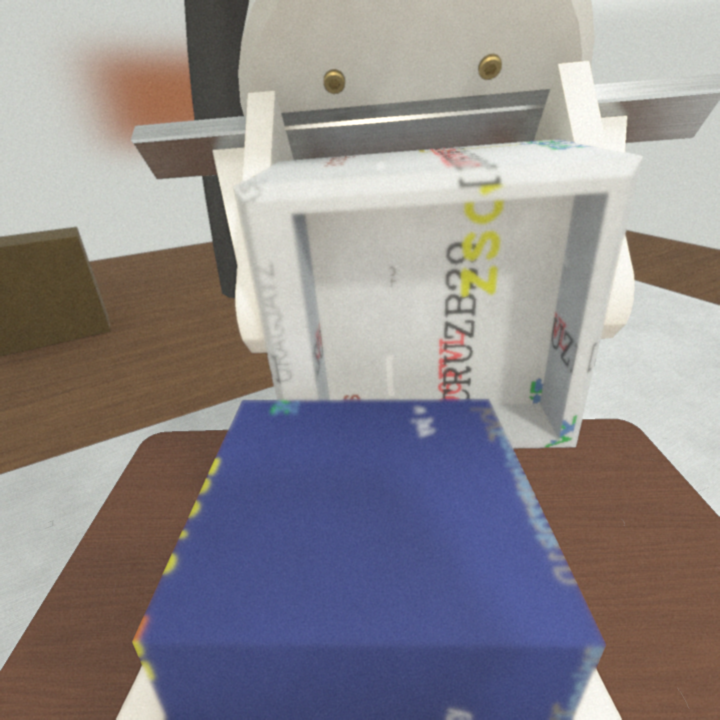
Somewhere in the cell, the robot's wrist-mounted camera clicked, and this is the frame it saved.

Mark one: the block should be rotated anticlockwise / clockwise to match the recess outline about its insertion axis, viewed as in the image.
anticlockwise
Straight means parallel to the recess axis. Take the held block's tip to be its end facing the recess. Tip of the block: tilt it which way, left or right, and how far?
3° to the right
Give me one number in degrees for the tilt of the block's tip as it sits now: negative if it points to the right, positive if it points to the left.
+3°
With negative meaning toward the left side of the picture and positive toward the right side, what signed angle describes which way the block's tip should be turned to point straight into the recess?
+3°
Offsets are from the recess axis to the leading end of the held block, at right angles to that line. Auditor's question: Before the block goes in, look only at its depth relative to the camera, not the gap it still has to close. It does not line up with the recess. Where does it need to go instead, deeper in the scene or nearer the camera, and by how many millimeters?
Nearer the camera, 30.4 mm
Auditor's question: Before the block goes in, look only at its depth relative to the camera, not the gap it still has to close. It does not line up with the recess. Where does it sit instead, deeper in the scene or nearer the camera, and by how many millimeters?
Deeper in the scene, 30.4 mm
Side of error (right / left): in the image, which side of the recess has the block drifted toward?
Left
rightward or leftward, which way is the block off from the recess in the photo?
leftward
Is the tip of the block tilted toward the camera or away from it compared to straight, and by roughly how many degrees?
Away from the camera, 3°
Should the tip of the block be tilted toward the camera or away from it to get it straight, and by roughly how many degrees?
Toward the camera, 3°
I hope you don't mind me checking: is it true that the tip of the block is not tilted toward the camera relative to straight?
Yes
